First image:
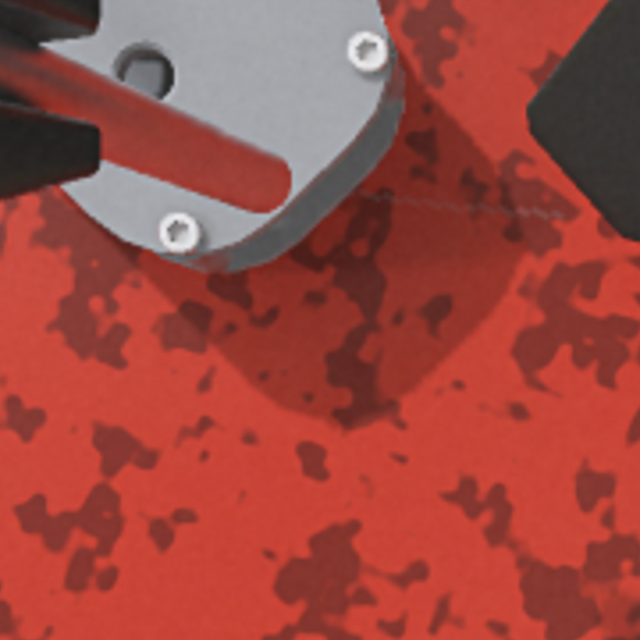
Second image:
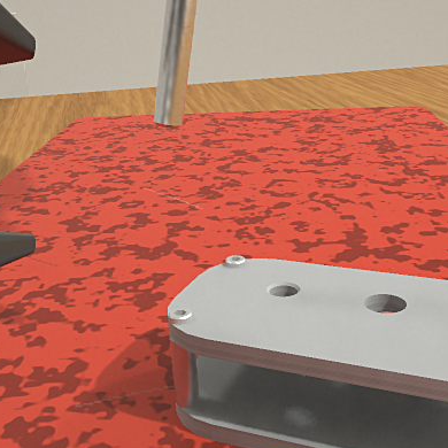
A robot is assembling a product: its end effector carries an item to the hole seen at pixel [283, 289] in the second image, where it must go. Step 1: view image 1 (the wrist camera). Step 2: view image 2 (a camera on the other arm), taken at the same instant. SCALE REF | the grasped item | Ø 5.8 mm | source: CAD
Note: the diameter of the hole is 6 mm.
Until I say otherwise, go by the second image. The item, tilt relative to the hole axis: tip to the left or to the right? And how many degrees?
left, 11 degrees
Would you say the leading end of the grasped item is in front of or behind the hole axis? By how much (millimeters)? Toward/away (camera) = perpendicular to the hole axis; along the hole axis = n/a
behind, 8.6 mm
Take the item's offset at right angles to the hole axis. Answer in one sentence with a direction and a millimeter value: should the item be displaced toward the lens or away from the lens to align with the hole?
It should be displaced 8.6 mm toward the lens.
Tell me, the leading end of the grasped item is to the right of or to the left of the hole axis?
left
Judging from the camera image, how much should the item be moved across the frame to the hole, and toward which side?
22.1 mm toward the right
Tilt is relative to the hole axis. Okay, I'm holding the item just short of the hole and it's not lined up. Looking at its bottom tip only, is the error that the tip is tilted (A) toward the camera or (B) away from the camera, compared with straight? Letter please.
A
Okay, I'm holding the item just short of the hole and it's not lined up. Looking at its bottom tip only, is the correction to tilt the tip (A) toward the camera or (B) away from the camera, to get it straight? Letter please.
B
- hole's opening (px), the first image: (145,74)
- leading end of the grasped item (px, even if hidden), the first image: (263,182)
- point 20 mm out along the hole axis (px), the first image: (100,34)
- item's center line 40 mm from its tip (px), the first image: (54,98)
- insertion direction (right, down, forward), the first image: [-0.06, 0.00, 1.00]
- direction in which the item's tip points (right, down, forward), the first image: [0.14, 0.01, 0.99]
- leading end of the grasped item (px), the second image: (167,126)
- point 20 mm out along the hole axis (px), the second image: (281,198)
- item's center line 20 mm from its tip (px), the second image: (179,21)
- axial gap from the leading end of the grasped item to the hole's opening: 33.6 mm
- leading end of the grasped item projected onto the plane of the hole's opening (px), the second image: (180,277)
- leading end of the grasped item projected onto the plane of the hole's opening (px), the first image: (310,225)
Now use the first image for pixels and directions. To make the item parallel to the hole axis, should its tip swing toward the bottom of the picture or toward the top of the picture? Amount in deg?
up, 1 degree
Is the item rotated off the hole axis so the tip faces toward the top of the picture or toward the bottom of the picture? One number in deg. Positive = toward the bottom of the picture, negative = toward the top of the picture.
1
